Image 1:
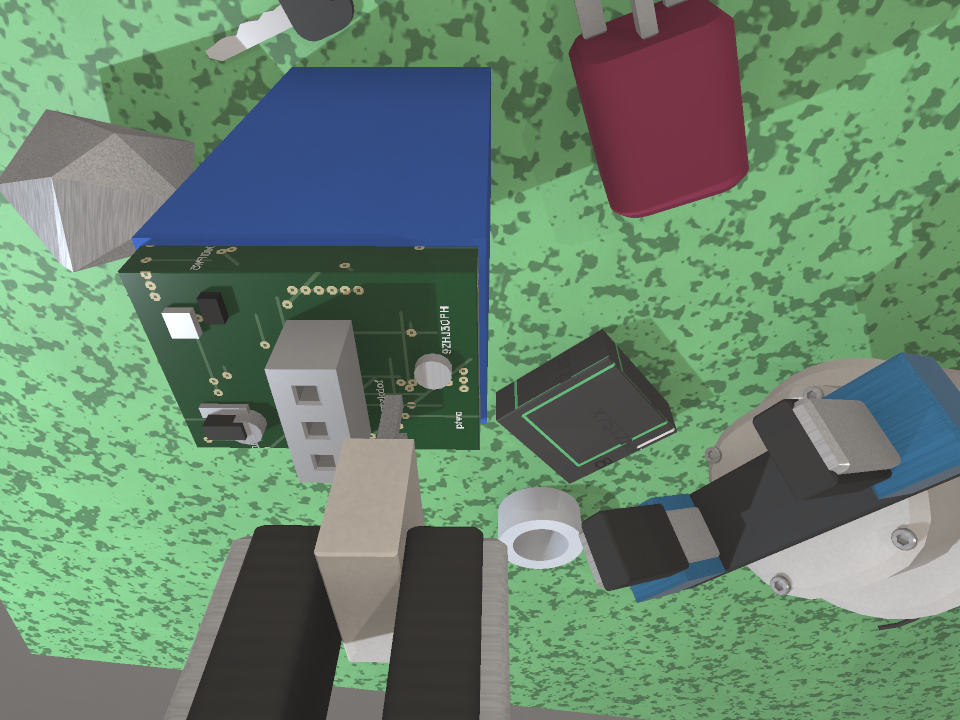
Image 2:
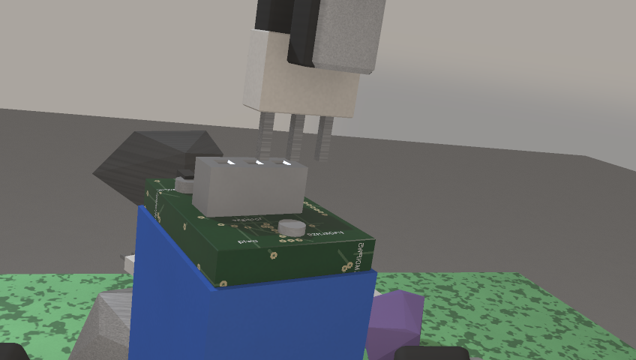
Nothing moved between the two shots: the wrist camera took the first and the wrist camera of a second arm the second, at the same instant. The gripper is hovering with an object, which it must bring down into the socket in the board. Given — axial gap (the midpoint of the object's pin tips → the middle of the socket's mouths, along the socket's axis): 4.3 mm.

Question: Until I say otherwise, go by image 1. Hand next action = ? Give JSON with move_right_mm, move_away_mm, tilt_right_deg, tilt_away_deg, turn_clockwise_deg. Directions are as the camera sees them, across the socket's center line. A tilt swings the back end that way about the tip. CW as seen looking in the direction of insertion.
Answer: {"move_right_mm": -13.1, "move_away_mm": 7.2, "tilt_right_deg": 0, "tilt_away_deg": 1, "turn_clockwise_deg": 0}
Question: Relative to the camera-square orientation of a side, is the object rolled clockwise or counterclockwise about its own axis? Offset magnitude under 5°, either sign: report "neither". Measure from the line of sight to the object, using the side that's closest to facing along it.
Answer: Counterclockwise
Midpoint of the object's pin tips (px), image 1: (399, 438)
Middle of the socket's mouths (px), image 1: (316, 430)
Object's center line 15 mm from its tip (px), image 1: (386, 519)
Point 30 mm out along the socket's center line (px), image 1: (262, 604)
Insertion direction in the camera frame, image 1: [0.02, -0.64, 0.77]
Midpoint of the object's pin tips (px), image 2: (292, 159)
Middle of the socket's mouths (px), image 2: (253, 162)
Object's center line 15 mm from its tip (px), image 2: (300, 97)
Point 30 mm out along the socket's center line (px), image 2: (266, 43)
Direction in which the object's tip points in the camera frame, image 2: [-0.14, 0.96, 0.23]
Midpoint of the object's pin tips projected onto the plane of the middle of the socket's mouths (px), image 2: (289, 177)
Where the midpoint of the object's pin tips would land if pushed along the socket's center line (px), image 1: (403, 418)
